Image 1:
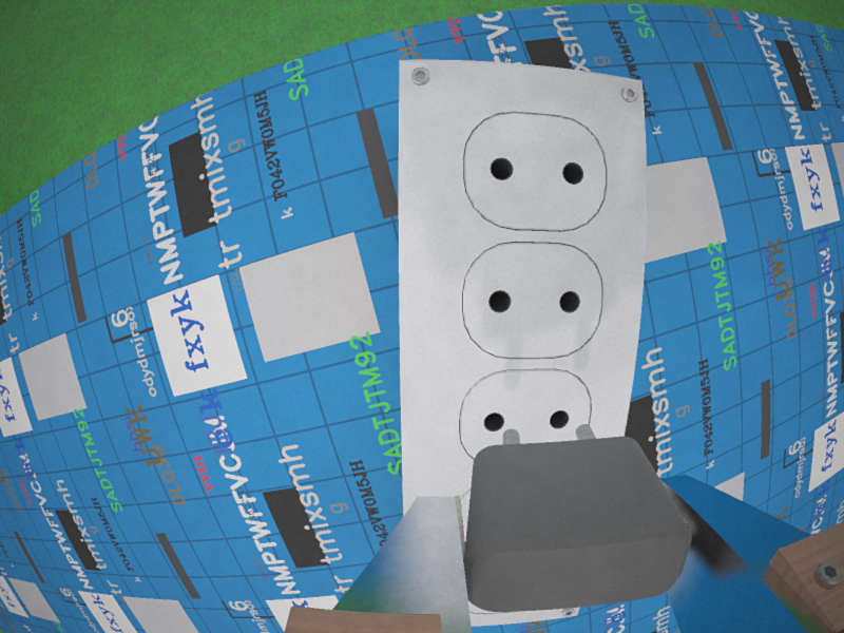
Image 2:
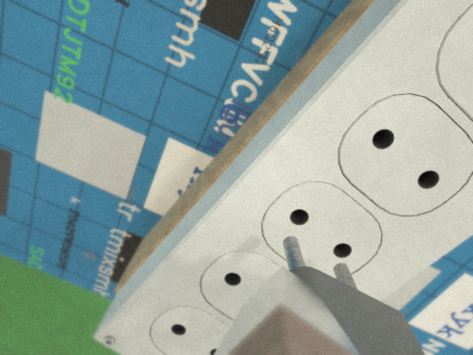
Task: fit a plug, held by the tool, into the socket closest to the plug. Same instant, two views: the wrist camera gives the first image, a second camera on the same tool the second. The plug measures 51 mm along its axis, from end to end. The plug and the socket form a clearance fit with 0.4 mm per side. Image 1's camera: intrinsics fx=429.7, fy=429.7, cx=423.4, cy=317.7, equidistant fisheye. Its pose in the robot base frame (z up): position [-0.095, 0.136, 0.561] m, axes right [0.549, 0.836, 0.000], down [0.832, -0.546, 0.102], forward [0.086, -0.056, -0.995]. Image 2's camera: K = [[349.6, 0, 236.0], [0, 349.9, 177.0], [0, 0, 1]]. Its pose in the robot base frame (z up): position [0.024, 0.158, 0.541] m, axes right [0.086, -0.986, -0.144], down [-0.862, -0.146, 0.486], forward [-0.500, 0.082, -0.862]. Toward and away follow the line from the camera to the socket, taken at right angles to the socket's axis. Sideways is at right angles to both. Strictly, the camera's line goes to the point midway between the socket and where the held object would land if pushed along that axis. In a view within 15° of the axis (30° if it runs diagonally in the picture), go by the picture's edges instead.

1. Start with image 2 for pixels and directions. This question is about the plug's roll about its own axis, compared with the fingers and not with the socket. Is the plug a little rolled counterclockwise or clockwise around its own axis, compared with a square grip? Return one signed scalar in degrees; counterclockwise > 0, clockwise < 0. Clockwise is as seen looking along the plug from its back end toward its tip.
5
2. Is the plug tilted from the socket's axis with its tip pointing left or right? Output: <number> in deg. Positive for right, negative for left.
-5
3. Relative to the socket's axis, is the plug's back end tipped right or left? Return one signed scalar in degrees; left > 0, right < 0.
-5
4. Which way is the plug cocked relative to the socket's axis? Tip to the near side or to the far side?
Near side
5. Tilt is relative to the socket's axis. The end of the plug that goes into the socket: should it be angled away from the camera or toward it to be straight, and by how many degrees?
Away from the camera, 7°
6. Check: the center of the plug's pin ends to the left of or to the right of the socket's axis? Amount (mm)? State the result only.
2.9 mm left
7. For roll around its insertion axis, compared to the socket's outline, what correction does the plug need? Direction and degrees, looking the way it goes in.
Clockwise 5°
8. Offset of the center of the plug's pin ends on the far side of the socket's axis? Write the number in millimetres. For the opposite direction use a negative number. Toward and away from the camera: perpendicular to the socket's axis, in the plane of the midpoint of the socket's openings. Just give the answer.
-1.2
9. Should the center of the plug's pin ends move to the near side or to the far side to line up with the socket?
Far side
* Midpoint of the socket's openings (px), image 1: [527, 421]
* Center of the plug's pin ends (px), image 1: [547, 433]
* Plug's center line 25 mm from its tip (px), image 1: [561, 487]
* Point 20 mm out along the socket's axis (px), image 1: [545, 456]
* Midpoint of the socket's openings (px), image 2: [321, 234]
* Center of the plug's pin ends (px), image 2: [315, 254]
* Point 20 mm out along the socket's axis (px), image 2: [331, 276]
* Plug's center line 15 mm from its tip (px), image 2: [329, 295]
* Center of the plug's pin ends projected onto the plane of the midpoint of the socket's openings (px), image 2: [311, 232]
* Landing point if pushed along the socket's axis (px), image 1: [537, 415]
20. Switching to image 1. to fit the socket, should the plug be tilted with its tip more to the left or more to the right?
left
